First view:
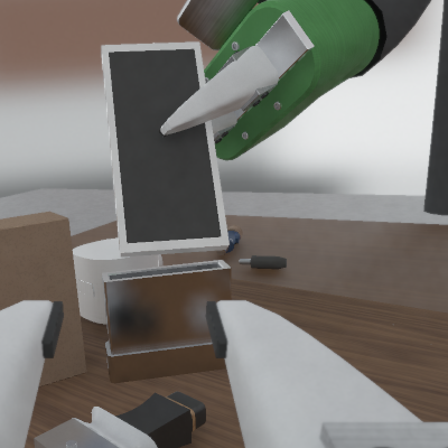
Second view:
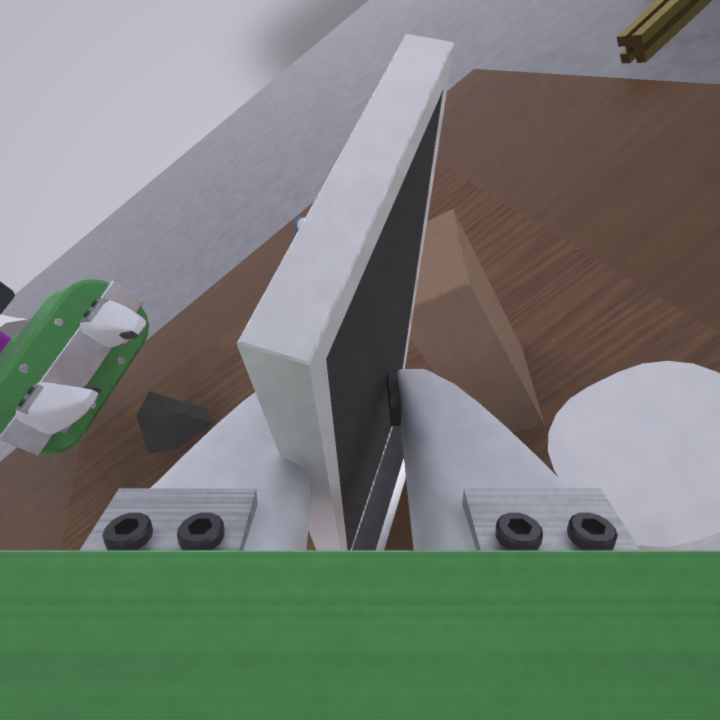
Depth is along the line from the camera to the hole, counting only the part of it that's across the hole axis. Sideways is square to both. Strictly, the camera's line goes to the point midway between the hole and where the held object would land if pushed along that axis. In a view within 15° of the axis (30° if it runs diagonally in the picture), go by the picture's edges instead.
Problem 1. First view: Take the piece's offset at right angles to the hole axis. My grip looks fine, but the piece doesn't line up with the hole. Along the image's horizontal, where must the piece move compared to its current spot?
To the left of it.
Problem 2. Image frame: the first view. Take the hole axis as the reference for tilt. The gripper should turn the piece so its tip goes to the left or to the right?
So the tip goes to the left.
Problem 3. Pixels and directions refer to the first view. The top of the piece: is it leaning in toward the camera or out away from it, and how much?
Out away from the camera, 33 degrees
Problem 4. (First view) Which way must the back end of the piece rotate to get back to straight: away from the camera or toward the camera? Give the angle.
Toward the camera, 33°
